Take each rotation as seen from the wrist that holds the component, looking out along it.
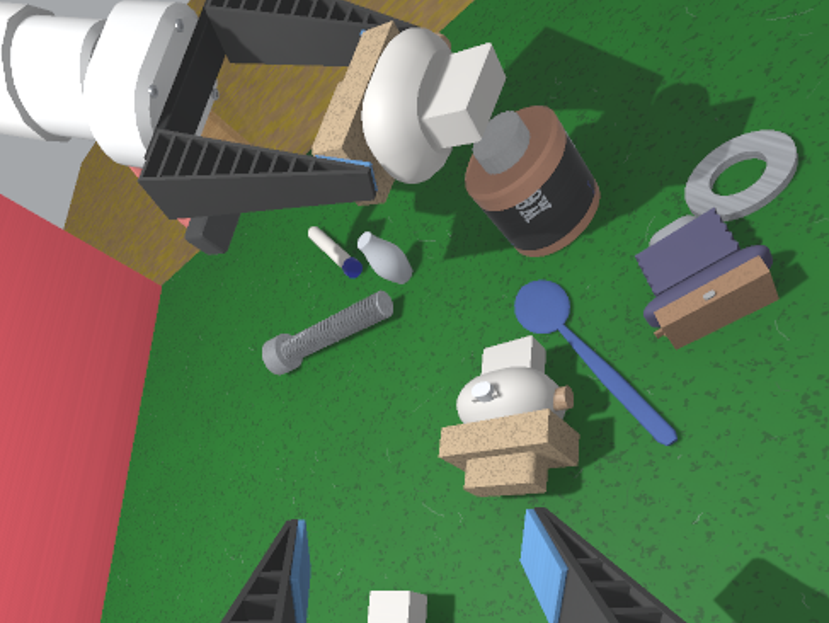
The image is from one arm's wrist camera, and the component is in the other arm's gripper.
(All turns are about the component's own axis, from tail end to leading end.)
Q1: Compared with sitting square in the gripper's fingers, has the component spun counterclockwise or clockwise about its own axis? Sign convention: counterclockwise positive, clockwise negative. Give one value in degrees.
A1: 0
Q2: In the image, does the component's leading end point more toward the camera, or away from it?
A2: Toward
